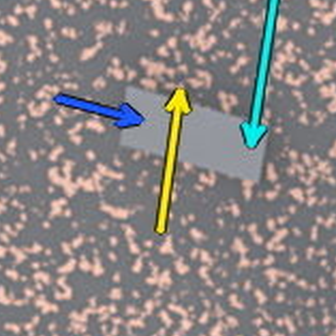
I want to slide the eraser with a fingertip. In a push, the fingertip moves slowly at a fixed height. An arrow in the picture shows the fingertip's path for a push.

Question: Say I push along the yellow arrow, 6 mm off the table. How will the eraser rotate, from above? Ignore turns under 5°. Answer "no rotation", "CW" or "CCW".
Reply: CW
